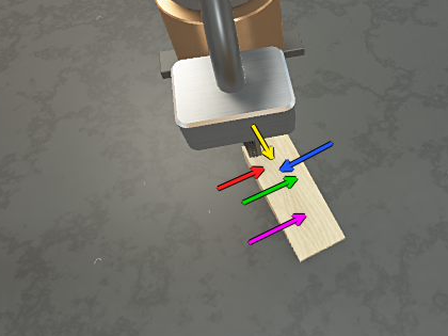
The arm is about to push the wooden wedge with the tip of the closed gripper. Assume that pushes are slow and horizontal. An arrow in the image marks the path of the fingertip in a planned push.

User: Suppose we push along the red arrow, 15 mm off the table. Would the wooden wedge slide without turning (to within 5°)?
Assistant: No.
